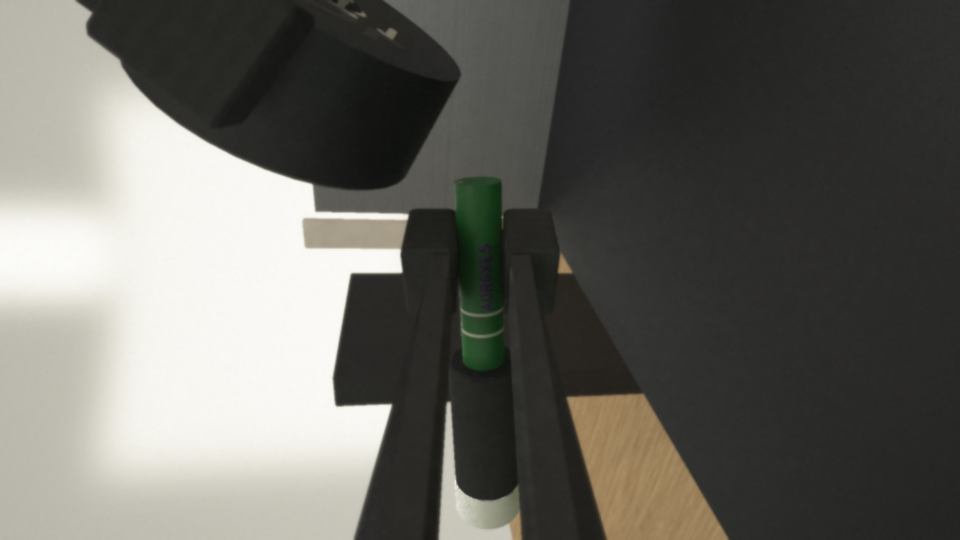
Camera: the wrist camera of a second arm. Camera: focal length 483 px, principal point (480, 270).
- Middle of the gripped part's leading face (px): (284, 108)
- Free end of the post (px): (477, 180)
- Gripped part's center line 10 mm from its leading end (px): (304, 56)
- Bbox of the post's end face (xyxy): [454, 176, 501, 185]
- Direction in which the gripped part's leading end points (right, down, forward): [-0.52, 0.72, 0.46]
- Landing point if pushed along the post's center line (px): (297, 188)
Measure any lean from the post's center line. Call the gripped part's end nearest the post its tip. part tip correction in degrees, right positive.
30
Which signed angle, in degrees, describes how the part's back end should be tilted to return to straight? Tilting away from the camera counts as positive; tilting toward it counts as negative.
+19°
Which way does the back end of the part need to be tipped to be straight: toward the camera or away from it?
The back end needs to be tipped away from the camera.
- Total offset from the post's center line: 33.7 mm
